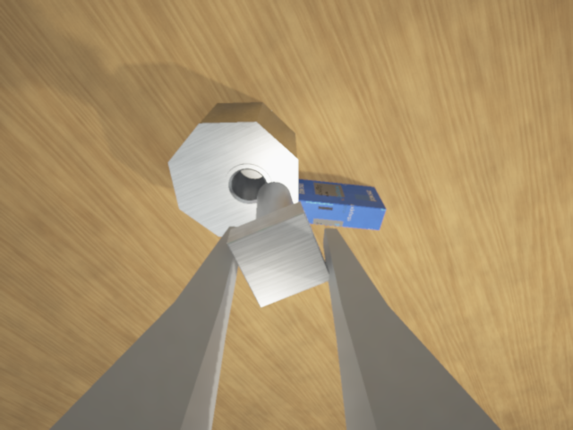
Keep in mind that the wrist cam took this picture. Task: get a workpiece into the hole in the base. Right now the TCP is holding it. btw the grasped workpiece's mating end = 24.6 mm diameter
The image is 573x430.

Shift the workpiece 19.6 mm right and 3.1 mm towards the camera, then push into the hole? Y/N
No. That move goes the wrong way. Swing the workpiece's back end 12.4° away from the camera, pivoting on its tip. Shift the workpiece 19.6 mm left and 3.1 mm towards the camera. Then guide it straight in.
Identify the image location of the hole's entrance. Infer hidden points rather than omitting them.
(248, 186)
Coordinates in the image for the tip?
(274, 197)
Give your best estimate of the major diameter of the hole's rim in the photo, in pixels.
35 px
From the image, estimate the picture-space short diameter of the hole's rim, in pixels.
31 px
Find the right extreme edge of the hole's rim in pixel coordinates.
(265, 189)
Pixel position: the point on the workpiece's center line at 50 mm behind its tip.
(277, 223)
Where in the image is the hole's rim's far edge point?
(246, 201)
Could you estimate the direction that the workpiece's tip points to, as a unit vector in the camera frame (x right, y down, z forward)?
[-0.07, -0.34, 0.94]
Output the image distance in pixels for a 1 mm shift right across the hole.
1.4
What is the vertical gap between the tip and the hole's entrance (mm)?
4.9 mm
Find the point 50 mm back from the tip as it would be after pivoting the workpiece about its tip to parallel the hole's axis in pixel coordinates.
(271, 239)
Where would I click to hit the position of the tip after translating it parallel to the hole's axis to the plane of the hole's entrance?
(274, 194)
